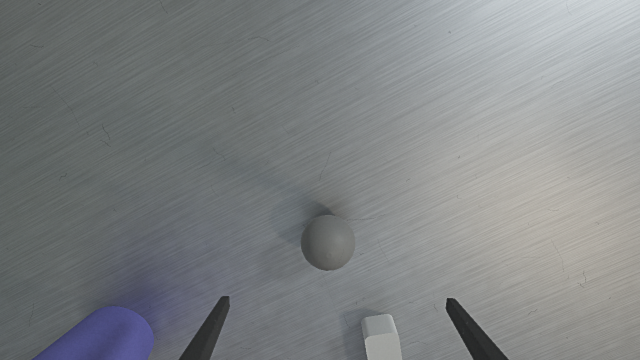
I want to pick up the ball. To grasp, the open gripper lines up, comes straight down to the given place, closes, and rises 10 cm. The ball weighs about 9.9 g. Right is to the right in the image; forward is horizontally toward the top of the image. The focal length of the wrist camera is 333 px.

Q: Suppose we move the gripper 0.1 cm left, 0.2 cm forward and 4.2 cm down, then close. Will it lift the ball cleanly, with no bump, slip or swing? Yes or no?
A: No

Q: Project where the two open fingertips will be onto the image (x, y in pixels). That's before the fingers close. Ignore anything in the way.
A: (246, 250) and (414, 252)

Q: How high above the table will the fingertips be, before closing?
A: 2.6 cm

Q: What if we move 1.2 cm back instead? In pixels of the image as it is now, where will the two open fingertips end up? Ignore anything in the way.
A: (231, 324) and (443, 326)

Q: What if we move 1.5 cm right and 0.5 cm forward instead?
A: (264, 289) and (482, 291)
